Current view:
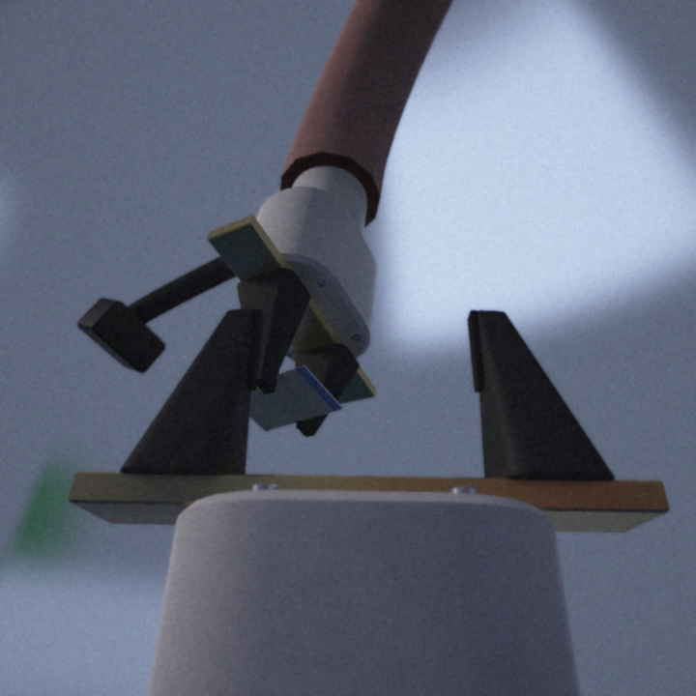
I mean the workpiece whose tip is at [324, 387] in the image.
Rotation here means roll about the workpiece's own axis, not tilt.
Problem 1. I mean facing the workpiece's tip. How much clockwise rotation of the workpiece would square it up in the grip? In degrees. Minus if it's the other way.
-7
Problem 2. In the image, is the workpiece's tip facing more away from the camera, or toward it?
toward
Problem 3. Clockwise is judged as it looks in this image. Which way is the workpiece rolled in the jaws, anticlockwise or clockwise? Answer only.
clockwise
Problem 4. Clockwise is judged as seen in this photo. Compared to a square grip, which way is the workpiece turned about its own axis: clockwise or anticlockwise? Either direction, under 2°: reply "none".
clockwise
